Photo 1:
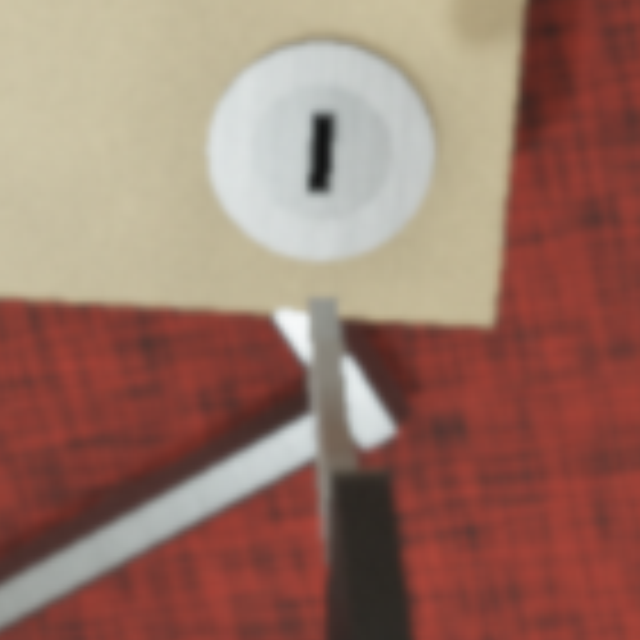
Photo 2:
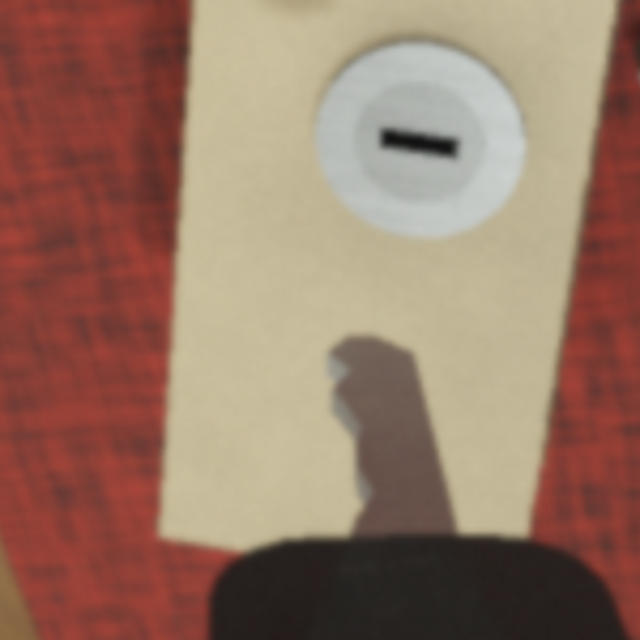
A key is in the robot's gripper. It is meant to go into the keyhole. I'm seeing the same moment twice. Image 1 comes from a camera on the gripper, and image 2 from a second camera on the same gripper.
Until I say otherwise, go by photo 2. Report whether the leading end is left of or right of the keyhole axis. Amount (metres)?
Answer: 0.0000 m
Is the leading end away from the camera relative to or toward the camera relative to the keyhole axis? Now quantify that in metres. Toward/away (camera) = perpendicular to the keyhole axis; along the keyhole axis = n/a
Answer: Toward, 0.0001 m
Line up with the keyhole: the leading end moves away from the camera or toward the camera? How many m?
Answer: Away, 0.0001 m
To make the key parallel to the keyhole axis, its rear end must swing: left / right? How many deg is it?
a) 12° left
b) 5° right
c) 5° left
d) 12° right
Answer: a
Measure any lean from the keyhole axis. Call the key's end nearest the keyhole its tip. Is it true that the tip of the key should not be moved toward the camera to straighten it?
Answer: No
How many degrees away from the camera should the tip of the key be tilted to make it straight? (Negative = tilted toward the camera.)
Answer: -7°
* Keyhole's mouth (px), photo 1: (321,153)
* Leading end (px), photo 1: (320,310)
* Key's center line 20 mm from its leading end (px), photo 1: (339,478)
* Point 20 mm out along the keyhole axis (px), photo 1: (320,214)
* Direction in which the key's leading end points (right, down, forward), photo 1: [-0.08, -0.45, 0.89]
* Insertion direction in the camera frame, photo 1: [-0.02, -0.24, 0.97]
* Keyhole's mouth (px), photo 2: (419,143)
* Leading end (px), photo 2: (360,346)
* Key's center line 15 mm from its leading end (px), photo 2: (377,438)
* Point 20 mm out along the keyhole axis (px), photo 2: (395,224)
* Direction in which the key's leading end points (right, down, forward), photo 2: [-0.10, -0.31, 0.95]
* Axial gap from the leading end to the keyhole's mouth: 0.0435 m
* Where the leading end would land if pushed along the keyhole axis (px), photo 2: (419,142)
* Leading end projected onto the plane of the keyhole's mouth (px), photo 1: (322,153)
